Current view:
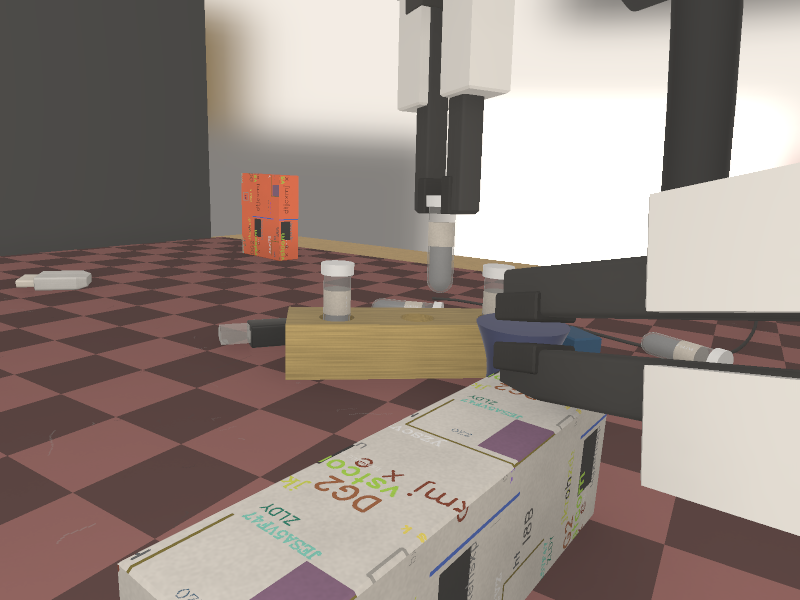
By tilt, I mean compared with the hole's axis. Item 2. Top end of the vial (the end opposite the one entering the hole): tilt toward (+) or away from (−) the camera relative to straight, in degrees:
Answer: -3°
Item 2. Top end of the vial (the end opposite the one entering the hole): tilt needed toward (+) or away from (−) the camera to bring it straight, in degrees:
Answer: 3°
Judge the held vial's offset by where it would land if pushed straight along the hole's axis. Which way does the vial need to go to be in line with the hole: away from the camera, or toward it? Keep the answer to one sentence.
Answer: It needs to go toward the camera.
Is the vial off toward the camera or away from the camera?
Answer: away from the camera
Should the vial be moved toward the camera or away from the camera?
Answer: toward the camera
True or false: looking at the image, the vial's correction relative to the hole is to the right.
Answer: False
